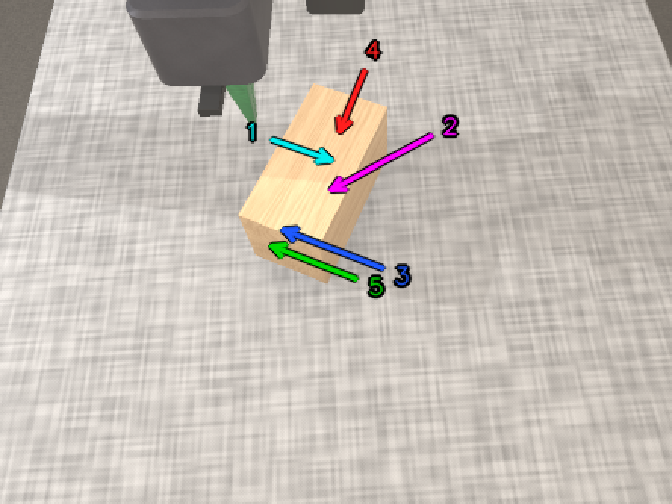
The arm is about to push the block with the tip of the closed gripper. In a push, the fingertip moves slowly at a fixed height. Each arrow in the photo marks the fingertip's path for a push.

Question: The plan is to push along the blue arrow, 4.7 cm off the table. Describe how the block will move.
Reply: It slides, and turns clockwise by about 25° (seen from above).
